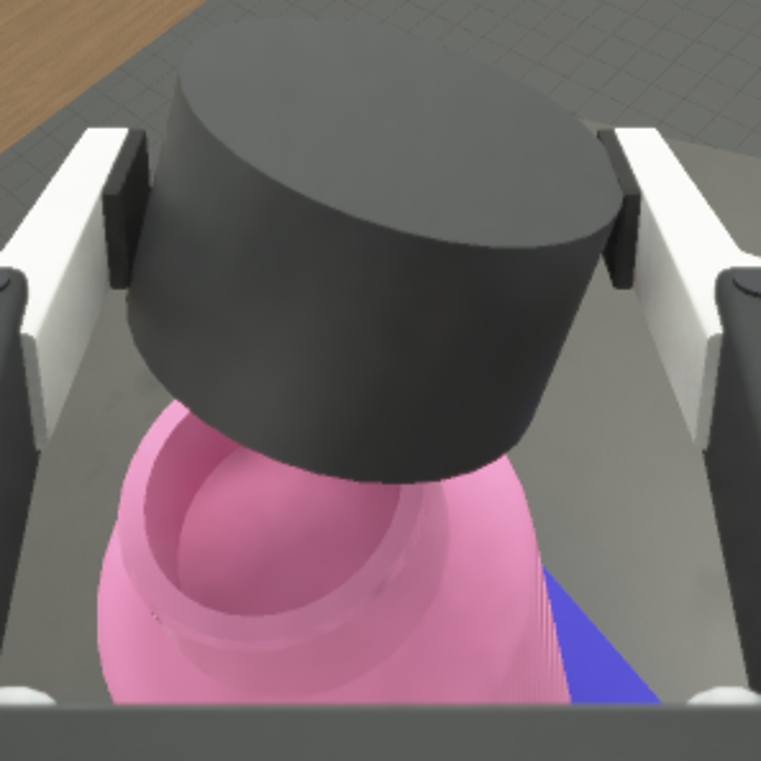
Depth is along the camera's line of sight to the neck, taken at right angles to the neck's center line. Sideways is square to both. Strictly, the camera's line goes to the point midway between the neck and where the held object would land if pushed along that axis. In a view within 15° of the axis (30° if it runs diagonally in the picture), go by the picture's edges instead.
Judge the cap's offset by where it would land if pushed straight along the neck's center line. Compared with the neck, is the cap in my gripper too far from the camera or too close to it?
It's too close to the camera.

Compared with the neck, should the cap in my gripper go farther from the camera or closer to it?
It should go farther from the camera.

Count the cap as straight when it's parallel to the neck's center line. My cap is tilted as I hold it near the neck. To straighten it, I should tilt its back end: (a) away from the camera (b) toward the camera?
b

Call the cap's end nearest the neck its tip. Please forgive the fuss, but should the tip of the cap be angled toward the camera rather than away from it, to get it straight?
No

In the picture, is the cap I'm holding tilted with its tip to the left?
Yes

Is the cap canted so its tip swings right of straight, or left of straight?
Left

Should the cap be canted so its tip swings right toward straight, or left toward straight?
Right

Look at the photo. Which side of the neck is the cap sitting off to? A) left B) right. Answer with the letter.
B

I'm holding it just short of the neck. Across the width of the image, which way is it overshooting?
To the right.
